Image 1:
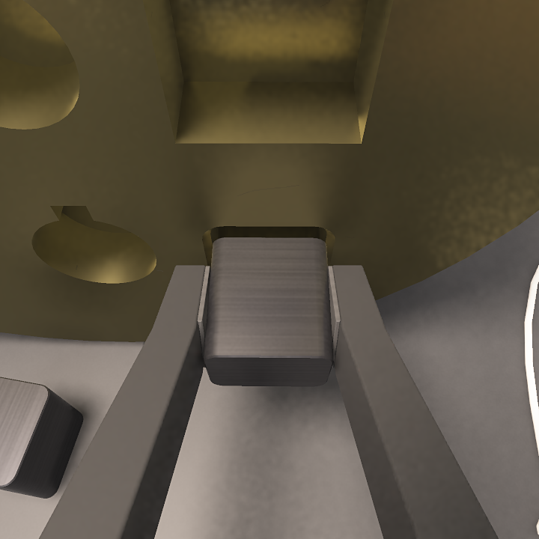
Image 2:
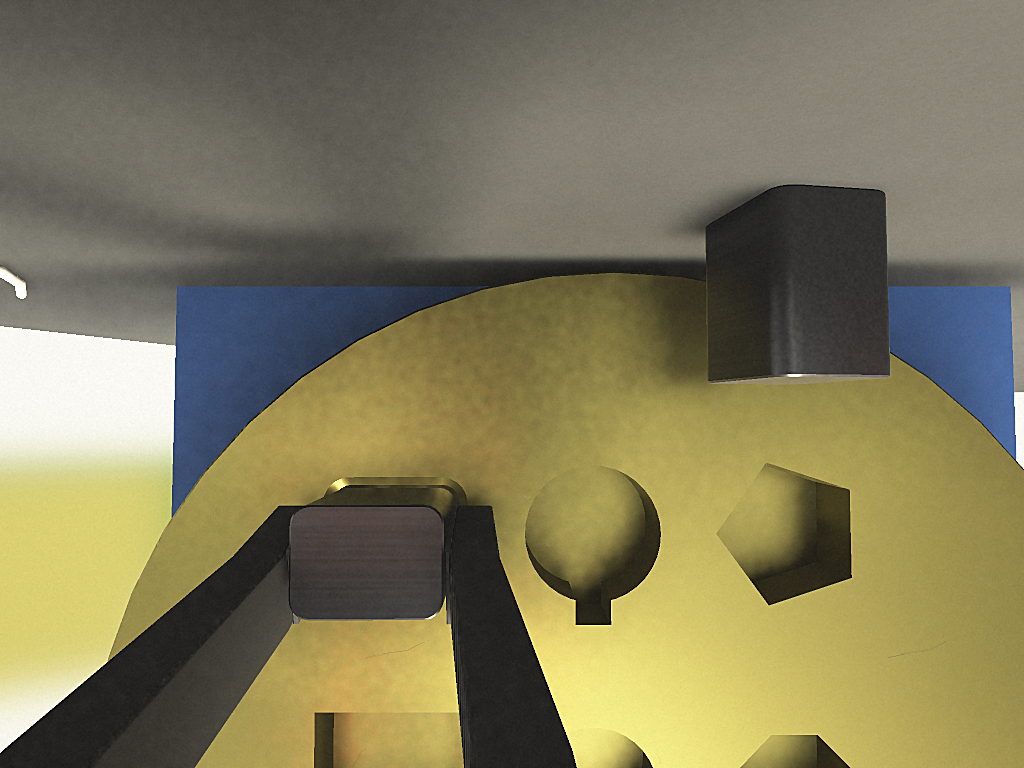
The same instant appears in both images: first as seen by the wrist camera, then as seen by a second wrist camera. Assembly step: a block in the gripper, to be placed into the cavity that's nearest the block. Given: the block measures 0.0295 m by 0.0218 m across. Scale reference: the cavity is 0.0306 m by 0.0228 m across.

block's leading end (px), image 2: (392, 534)
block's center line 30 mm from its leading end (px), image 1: (268, 365)
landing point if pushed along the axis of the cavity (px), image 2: (393, 533)
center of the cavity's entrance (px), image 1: (268, 255)
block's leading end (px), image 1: (269, 259)
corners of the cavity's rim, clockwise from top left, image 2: (331, 485), (459, 485), (458, 582), (330, 582)

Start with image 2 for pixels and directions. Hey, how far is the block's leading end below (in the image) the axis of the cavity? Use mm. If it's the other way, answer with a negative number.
-0.1
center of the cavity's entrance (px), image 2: (394, 533)
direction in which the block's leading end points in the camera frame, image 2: [-0.01, 0.05, 1.00]
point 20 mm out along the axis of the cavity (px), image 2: (379, 550)
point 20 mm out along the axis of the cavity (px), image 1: (268, 322)
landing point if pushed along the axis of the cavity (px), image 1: (269, 255)
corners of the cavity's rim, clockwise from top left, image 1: (208, 230), (329, 231), (320, 276), (216, 275)
